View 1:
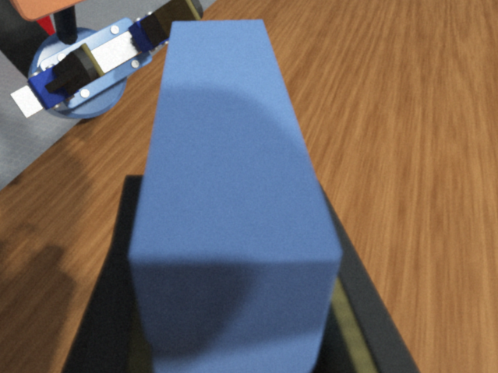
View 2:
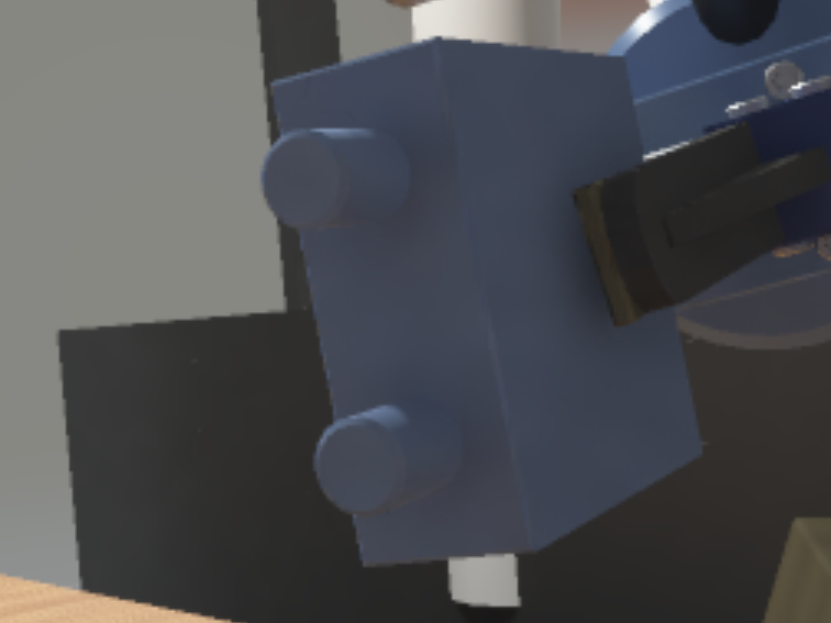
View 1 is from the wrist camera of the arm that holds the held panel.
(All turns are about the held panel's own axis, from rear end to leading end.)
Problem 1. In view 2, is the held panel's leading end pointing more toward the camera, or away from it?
toward
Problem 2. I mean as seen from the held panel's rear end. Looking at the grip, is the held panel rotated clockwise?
no
